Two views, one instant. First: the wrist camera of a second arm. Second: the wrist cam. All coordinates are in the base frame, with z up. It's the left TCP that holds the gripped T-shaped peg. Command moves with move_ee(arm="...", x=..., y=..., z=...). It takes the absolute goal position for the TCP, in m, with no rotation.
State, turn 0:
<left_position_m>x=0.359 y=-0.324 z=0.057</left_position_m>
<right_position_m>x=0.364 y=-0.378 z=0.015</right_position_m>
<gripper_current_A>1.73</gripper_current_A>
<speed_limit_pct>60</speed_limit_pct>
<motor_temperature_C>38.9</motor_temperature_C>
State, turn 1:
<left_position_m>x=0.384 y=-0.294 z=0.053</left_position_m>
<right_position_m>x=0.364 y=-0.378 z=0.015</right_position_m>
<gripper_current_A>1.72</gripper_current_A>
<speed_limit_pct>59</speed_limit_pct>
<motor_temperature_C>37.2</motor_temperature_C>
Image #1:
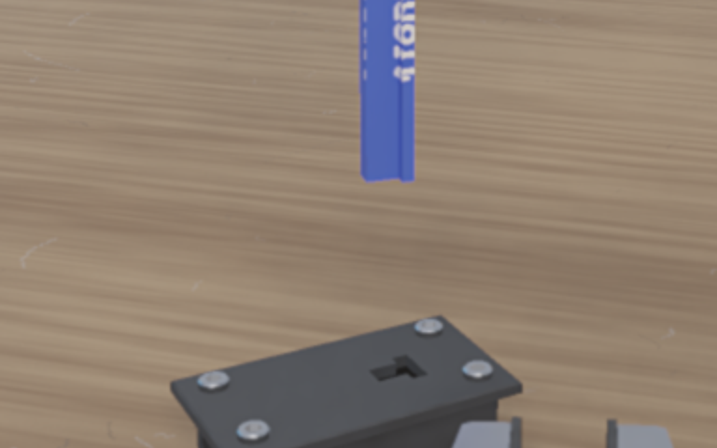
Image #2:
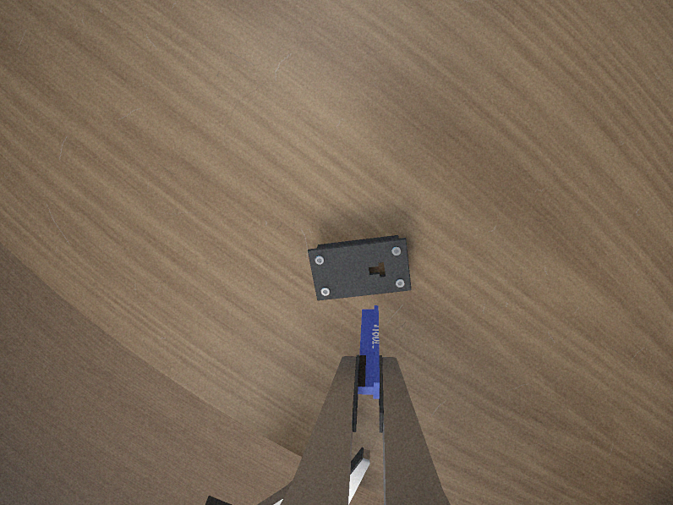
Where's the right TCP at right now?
x=0.364 y=-0.378 z=0.015

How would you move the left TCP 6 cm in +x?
move_ee(arm="left", x=0.444, y=-0.294, z=0.053)
